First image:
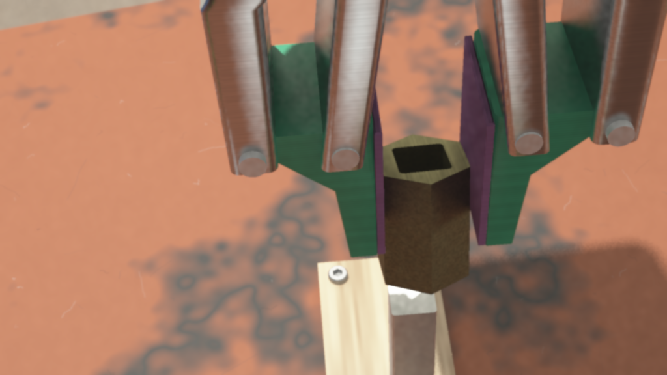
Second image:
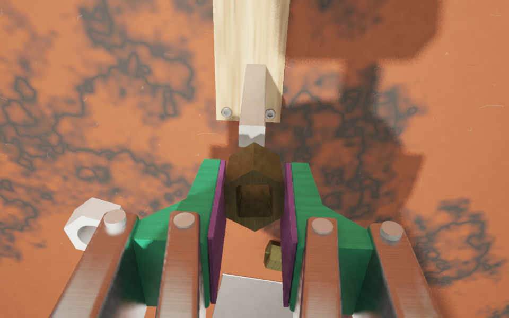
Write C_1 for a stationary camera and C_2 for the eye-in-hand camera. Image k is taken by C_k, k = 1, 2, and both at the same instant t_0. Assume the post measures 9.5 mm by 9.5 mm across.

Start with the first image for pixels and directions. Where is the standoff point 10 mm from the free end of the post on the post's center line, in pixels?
(412, 266)
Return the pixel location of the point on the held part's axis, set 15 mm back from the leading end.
(421, 203)
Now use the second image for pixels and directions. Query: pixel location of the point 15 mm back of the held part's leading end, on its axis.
(254, 186)
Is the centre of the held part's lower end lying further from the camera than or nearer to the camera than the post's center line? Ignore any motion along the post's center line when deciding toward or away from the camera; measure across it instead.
Further
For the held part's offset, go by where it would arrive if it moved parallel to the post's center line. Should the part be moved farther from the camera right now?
No
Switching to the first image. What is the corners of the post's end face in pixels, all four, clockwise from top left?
(387, 280), (431, 276), (437, 312), (392, 315)
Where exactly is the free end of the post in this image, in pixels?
(411, 295)
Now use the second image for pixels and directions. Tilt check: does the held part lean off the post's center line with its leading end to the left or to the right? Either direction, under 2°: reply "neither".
neither
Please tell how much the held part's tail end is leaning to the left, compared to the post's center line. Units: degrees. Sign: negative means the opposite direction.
0
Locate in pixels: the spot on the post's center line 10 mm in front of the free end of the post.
(250, 152)
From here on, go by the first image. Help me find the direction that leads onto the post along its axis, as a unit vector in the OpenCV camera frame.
[0.05, 0.67, 0.74]
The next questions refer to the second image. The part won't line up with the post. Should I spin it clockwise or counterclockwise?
Spin it 3° clockwise.
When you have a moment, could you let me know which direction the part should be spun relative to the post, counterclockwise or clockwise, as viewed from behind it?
Clockwise
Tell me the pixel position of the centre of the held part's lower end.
(254, 168)
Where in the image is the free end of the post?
(251, 136)
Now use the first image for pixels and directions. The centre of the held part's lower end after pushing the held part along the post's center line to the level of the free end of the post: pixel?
(421, 309)
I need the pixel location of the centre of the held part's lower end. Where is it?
(422, 267)
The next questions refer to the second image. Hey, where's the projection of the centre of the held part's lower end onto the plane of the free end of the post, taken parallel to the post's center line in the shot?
(255, 145)
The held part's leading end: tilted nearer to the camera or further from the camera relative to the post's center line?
Further
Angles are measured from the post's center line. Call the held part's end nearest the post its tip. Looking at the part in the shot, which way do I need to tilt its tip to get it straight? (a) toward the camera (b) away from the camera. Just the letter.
a
